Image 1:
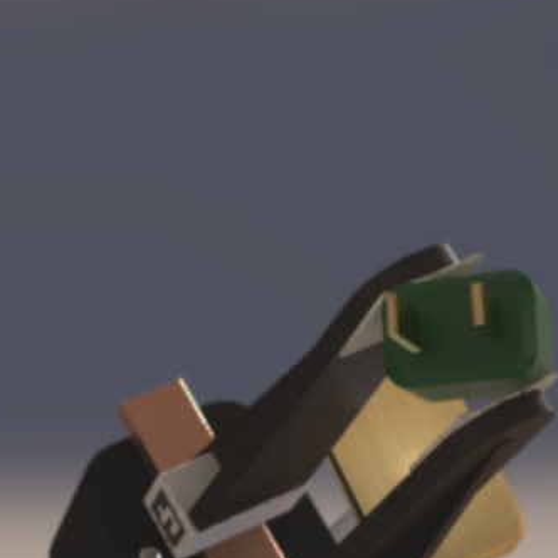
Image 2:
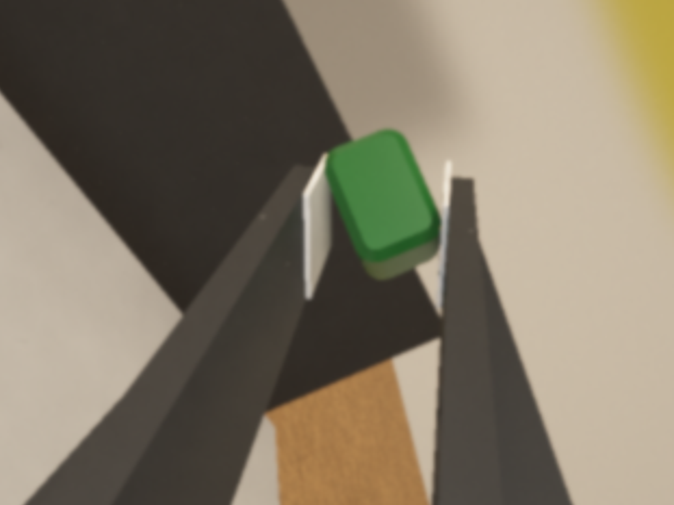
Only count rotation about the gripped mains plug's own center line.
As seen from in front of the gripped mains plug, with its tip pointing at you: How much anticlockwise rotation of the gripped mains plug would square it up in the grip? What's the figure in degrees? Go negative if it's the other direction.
27

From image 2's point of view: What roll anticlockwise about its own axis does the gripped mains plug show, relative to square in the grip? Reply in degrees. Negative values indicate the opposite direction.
27

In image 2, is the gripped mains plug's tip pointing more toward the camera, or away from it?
away
